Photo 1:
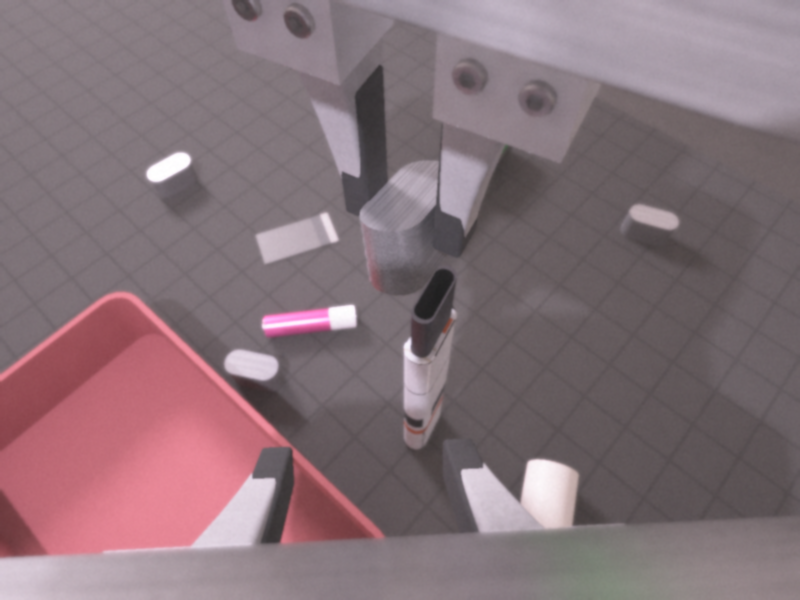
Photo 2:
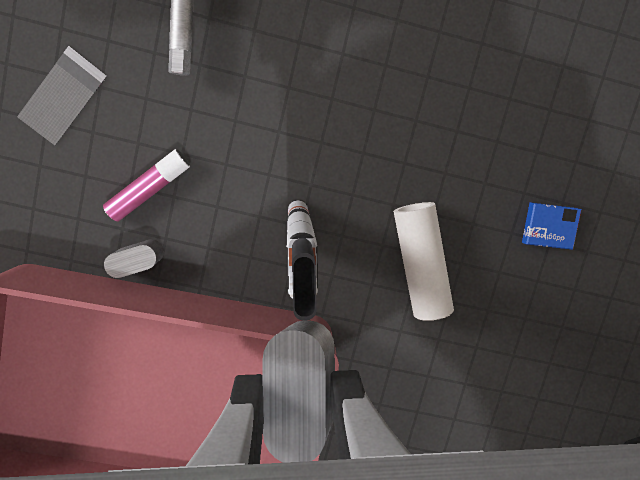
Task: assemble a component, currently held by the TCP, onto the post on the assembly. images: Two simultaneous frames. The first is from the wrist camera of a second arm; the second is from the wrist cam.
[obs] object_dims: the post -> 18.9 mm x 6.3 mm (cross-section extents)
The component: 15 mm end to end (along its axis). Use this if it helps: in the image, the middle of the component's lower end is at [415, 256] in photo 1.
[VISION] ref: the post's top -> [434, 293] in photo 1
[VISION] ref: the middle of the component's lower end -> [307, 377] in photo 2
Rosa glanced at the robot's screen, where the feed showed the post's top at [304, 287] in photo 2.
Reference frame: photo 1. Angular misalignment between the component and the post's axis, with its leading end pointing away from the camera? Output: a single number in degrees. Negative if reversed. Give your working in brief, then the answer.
Leading end at [415, 256]
10 mm back along its center line: [412, 215]
If it were straight, that would be at [416, 226]
The difference has a component of 11.8 px away from the camera
At about 4.23 px/mm, that's 11.8 / 4.23 = 2.8 mm
Its back end leans asin(2.8 / 10) = 16° that way, so its leading end points towards the camera
=> -16
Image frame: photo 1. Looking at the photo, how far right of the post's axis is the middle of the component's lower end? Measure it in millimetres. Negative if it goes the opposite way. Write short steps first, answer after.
Leading end at [415, 256], post at [434, 293]
Gap along the axis ≈ 30.8 mm
Pushed straight on, it lands at [413, 326]
Its miss has a component of 18.9 px left
Scale that way ≈ 3.93 px/mm
Offset = 18.9 / 3.93 = 4.8 mm
=> -4.8
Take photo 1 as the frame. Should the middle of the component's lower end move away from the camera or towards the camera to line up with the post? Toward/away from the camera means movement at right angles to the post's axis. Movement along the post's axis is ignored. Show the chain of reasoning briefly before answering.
Photo 1: leading end at [415, 256], post at [434, 293]
Photo 2: leading end at [307, 377], post at [304, 287]
Let g be the gap along the axis, d the offset away from photo 1's camera, and s the offset to the right in photo 1
s ≈ -4.8 mm
In photo 1 it looks 7.0 mm out along the axis: 0.51 g + 0.86 d + 0.03 s = 7.0
In photo 2 it looks 19.2 mm out along the axis: 0.28 g - 0.9 d - 0.33 s = 19.2
Solving: g = 30.8 mm, d = -10.0 mm
=> away
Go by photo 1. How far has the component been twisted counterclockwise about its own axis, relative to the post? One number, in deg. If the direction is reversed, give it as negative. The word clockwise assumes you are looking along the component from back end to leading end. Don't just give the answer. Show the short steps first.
Across its leading end, its midline runs from [390, 249] to [441, 264]
Matched to the post, that would run from [390, 249] to [441, 264]
So it's rolled about 0°
=> 0
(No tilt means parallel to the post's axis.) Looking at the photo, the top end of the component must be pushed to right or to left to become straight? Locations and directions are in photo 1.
right
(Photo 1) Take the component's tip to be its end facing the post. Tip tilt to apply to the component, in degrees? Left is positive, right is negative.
+5°
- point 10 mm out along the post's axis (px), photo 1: [436, 272]
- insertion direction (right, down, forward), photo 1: [0.02, 0.51, 0.86]
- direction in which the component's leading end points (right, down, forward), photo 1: [0.09, 0.73, 0.68]
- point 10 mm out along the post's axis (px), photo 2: [305, 298]
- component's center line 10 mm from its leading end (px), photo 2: [298, 390]
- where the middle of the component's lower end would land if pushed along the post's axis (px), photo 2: [304, 326]
